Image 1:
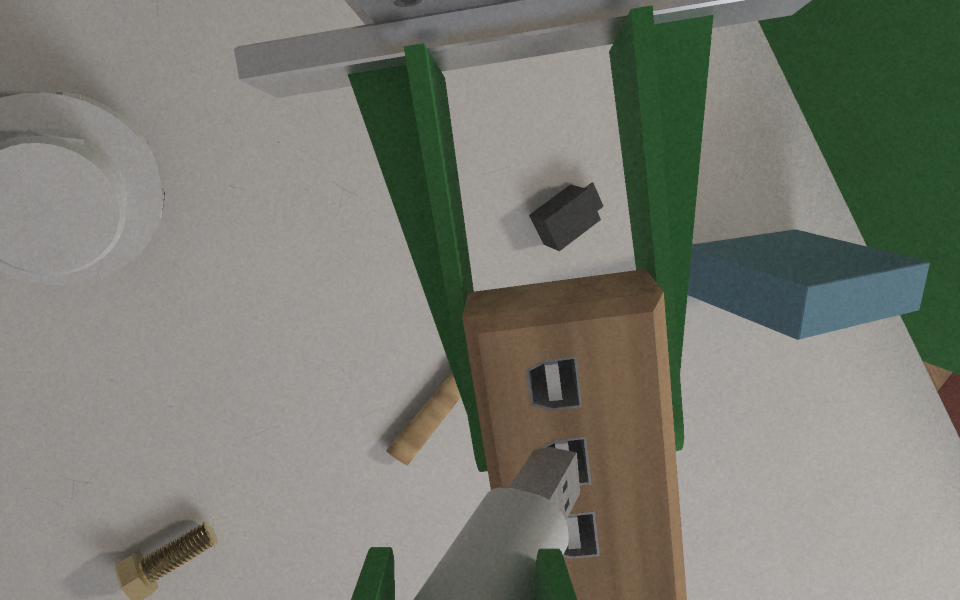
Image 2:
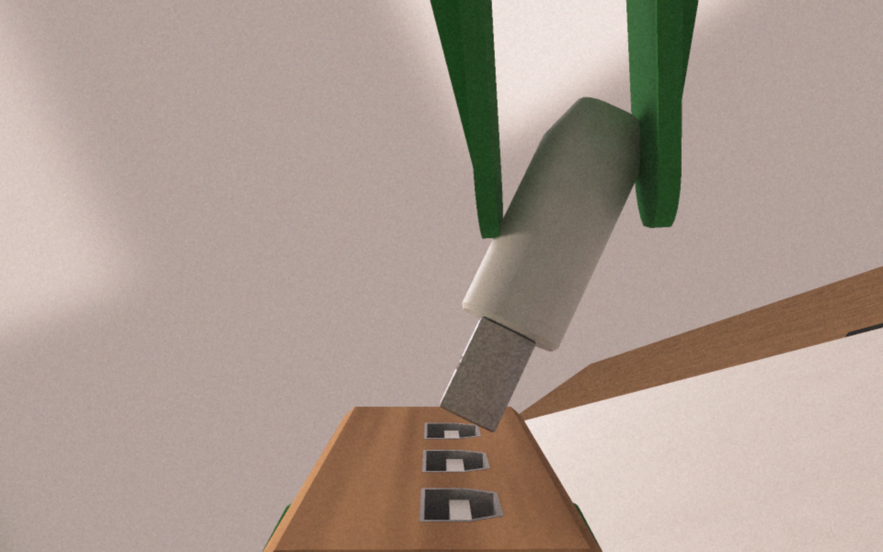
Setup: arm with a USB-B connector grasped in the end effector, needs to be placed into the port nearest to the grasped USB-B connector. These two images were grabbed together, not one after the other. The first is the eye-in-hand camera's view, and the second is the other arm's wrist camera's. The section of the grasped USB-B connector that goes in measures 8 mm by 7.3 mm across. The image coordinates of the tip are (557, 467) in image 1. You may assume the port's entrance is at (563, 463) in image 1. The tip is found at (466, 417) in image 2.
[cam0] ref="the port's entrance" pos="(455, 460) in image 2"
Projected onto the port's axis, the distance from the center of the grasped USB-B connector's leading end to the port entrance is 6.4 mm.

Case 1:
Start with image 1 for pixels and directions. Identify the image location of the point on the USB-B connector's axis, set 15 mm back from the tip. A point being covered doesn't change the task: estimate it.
(518, 532)
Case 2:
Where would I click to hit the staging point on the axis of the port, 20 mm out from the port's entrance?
(574, 537)
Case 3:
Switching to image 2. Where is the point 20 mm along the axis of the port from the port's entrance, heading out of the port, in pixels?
(455, 305)
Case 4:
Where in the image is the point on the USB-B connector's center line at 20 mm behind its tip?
(534, 273)
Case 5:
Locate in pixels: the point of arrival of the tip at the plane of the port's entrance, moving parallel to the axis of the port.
(465, 468)
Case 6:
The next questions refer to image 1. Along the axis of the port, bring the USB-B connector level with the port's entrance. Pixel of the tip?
(554, 447)
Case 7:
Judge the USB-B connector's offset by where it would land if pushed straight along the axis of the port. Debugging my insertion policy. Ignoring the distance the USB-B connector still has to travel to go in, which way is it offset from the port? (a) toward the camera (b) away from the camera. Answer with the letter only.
a
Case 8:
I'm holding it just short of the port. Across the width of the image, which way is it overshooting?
To the left.
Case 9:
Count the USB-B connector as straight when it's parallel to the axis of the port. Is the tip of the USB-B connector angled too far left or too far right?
Too far right
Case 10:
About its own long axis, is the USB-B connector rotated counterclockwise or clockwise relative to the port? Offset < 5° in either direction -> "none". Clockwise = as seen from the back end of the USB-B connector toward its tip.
none
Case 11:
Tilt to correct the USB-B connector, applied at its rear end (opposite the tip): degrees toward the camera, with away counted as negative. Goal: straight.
7°
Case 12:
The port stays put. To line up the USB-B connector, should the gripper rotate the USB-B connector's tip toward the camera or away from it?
Rotate the tip 7° away from the camera.
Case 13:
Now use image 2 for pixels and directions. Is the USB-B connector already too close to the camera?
Yes
